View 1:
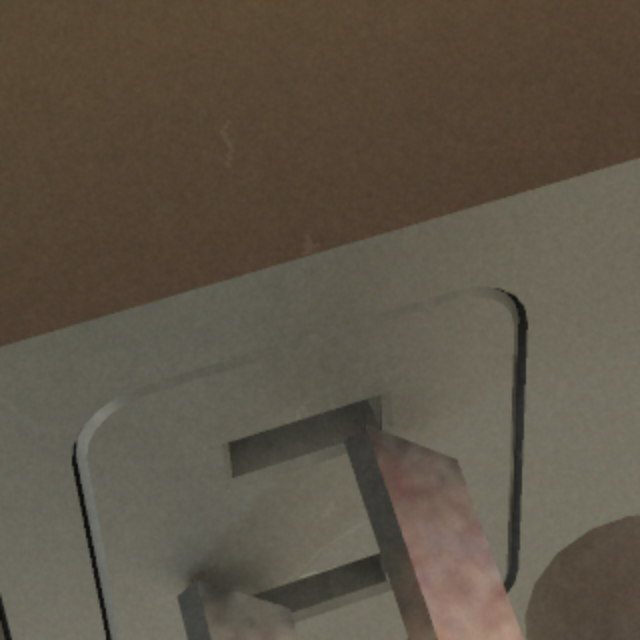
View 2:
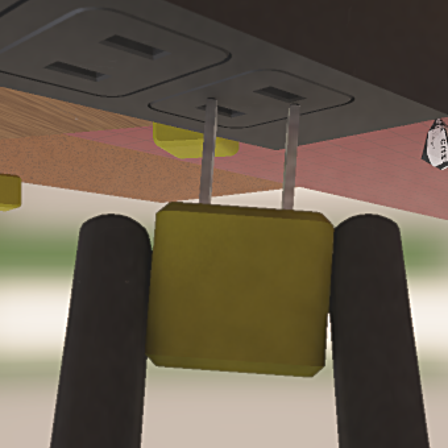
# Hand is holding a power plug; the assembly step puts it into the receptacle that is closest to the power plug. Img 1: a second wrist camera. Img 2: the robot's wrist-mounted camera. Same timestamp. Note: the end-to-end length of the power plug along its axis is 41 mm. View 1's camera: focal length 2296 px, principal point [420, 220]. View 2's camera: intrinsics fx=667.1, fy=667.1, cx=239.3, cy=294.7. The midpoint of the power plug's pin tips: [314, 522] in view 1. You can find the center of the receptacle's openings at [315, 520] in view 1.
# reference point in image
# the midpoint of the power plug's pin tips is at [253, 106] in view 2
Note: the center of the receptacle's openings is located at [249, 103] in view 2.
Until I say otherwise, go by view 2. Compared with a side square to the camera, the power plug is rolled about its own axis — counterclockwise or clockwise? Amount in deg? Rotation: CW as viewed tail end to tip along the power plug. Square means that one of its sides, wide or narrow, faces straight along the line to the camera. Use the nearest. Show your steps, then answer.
Across its tip, its midline runs from [207, 103] to [298, 110]
Square to the camera, that would run from [207, 103] to [298, 110]
So it's rolled about 0°
Answer: 0°

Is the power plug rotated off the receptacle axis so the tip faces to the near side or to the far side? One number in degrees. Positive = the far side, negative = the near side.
+4

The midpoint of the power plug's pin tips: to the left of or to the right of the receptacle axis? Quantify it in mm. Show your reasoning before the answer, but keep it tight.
Tip at [253, 106], receptacle at [249, 103]
Gap along the axis ≈ 0.8 mm
Pushed straight in, it lands at [253, 101]
Its miss has a component of 3.6 px right
Scale that way ≈ 6.38 px/mm
Offset = 3.6 / 6.38 = 0.6 mm
Answer: right, 0.6 mm

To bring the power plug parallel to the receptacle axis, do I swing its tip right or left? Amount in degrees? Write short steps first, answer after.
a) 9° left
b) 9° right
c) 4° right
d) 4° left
Tip at [253, 106]
30 mm back along its center line: [239, 298]
If it were straight, that would be at [253, 299]
The difference has a component of 13.6 px left
At about 6.47 px/mm, that's 13.6 / 6.47 = 2.1 mm
Its tail end leans asin(2.1 / 30) = 4° that way, so its tip points right
Answer: d

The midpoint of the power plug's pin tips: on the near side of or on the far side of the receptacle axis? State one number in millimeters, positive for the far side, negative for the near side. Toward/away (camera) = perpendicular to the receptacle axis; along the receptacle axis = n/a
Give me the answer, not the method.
-1.0

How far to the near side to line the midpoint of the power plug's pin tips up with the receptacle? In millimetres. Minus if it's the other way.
-1.0

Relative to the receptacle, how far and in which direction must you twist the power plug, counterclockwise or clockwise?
Twist it 44° counterclockwise.
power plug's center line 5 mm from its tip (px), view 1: [339, 604]
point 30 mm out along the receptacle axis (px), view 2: [249, 293]
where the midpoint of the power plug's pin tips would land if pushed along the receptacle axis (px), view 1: [308, 509]

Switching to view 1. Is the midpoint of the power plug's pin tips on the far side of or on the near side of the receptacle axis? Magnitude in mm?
near side, 1.1 mm
